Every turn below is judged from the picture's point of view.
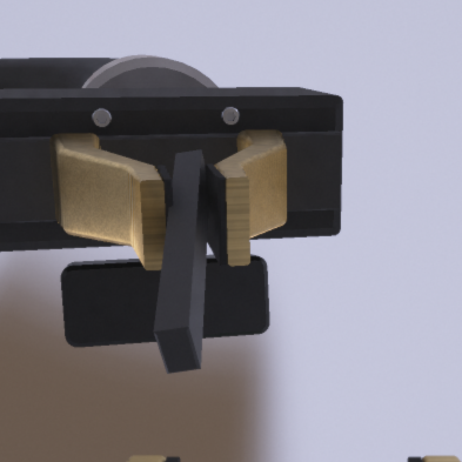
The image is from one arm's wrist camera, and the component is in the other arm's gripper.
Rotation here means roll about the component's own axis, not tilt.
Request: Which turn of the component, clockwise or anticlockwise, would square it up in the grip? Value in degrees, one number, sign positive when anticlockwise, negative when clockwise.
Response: -12.5
